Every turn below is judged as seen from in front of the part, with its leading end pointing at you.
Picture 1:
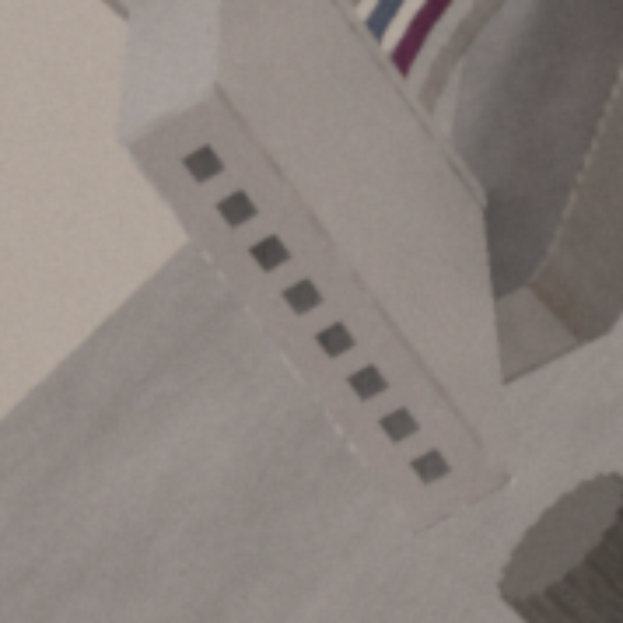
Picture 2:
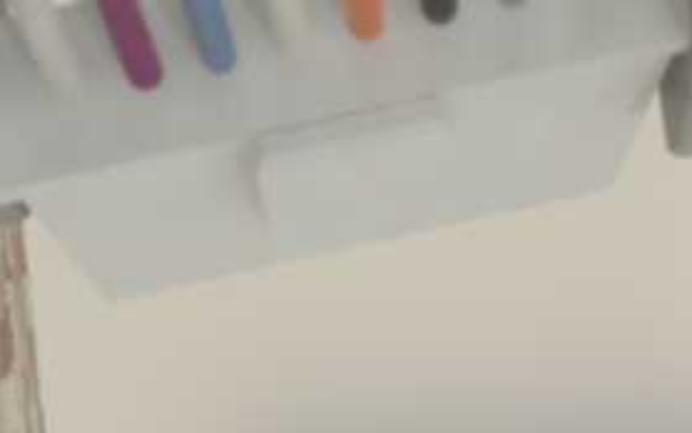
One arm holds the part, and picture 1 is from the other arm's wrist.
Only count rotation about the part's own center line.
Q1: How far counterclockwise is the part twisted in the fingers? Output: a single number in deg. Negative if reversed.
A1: -7
